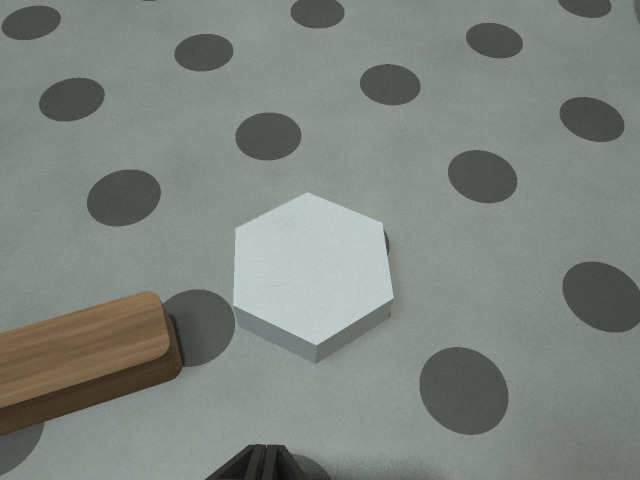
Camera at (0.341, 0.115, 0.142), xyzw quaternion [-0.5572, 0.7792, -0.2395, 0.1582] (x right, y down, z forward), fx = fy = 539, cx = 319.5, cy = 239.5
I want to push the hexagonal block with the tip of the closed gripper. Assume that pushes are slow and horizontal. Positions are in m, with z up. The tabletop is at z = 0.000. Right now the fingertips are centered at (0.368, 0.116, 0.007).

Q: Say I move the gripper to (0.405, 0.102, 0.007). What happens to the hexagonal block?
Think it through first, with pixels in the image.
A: The push goes from (266, 468) to (278, 315).
In the image, it goes mostly up.
The center of mass is at (311, 273).
The push's line passes left of the center of mass.
Pushing up, left of the center of mass, turns it clockwise.
Answer: It slides, and turns clockwise by about 5° (seen from above).
